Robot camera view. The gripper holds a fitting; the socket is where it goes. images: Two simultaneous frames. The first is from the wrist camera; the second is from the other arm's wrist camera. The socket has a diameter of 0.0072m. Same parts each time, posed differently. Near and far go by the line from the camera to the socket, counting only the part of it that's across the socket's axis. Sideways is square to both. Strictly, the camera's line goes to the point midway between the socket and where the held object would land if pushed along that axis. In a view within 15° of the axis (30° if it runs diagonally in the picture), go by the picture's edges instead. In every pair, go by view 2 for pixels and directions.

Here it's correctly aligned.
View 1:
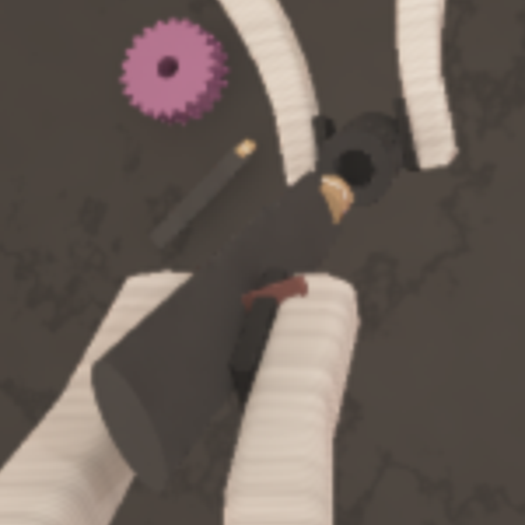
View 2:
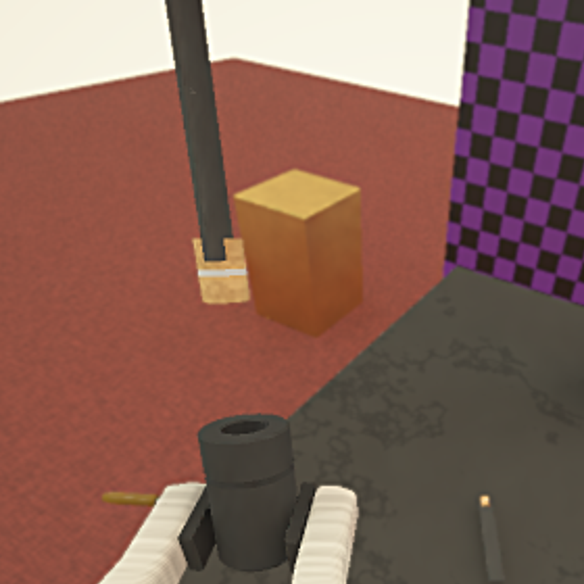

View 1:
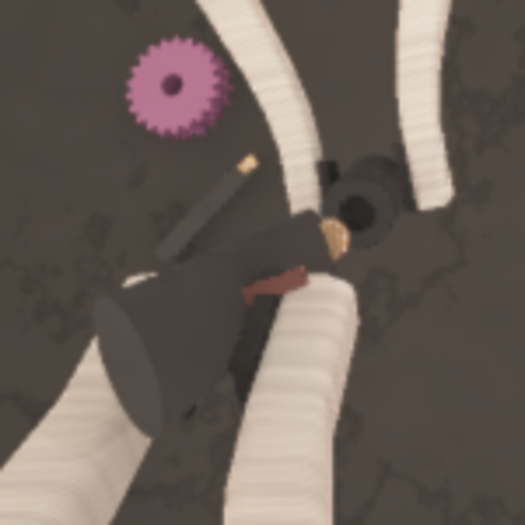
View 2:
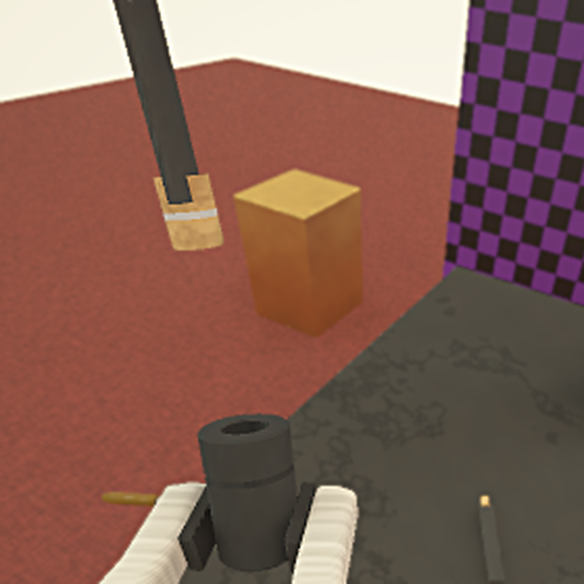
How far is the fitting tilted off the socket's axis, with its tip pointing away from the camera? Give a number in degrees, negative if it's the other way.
7.2
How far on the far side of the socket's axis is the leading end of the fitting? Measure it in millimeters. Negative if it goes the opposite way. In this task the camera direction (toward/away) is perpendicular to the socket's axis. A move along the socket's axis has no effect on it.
-2

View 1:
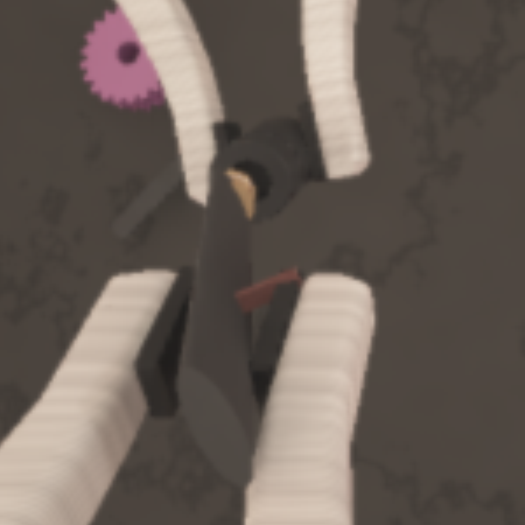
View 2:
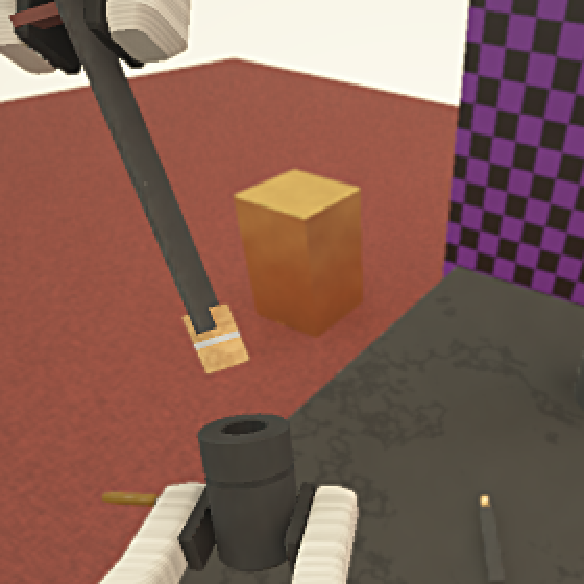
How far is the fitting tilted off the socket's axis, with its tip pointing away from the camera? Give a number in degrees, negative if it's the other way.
-9.8
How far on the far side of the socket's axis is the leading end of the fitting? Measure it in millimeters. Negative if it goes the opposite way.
-1

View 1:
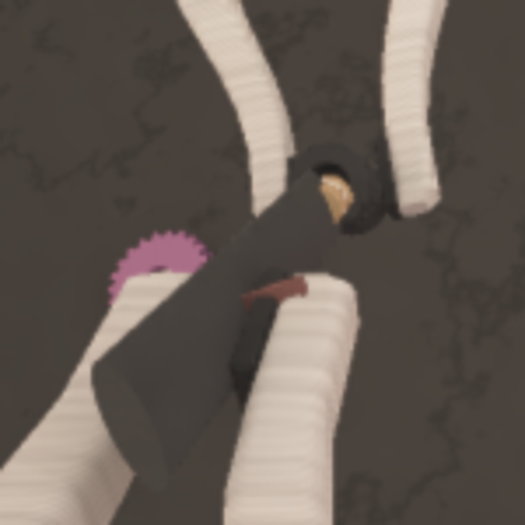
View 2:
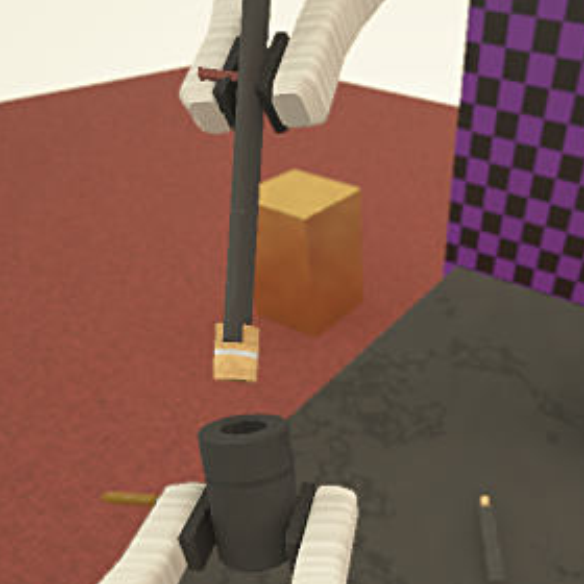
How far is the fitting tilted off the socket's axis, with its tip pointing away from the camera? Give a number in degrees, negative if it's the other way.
-17.1
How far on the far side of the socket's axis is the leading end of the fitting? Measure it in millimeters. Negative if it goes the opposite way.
4

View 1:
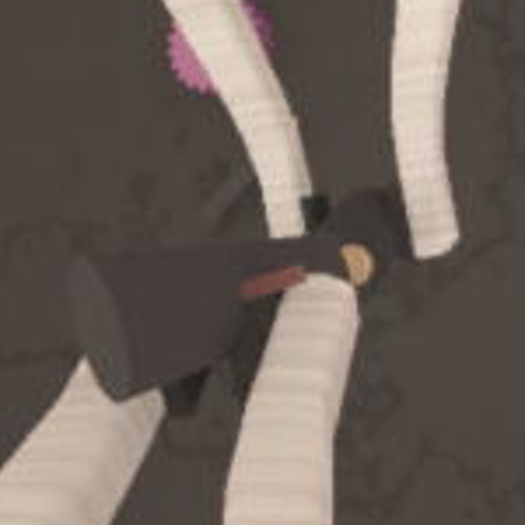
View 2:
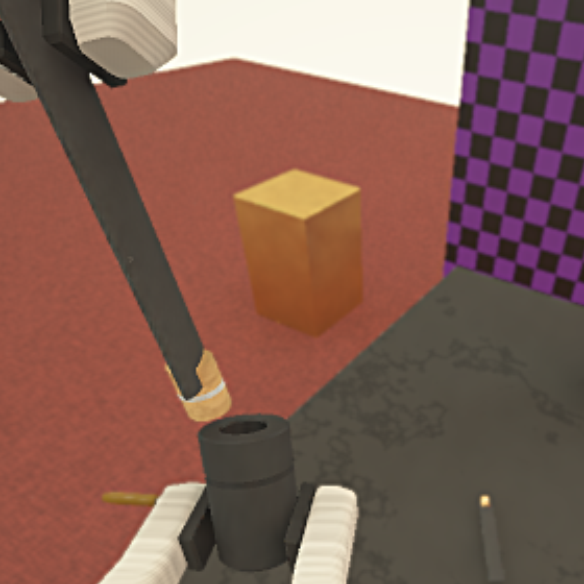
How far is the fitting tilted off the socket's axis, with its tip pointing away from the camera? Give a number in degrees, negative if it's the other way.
16.1
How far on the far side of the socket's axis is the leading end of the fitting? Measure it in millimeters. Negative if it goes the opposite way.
0
